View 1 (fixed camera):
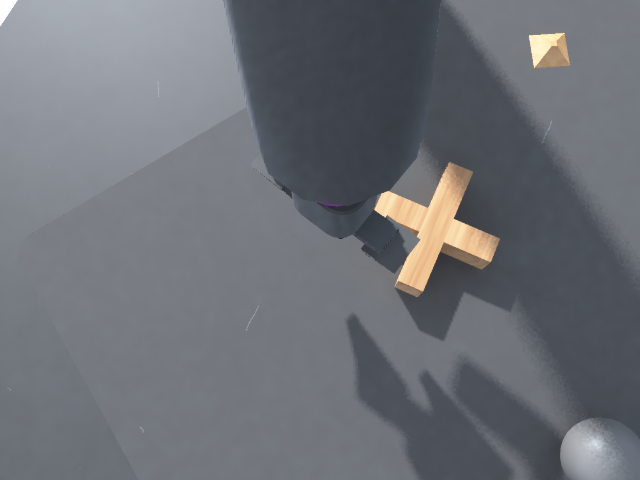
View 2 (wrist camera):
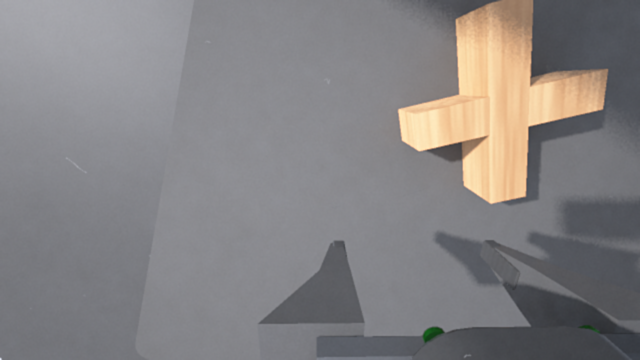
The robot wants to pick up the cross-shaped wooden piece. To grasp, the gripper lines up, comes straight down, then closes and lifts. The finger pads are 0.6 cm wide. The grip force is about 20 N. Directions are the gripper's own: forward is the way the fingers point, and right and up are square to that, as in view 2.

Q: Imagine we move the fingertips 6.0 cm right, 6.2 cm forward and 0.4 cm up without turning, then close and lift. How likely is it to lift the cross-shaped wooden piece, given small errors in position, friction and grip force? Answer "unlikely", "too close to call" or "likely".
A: likely

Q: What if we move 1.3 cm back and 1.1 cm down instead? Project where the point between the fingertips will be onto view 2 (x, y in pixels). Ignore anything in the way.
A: (420, 289)

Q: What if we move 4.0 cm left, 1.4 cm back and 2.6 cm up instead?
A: (324, 208)

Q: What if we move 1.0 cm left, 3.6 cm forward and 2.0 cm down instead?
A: (370, 241)
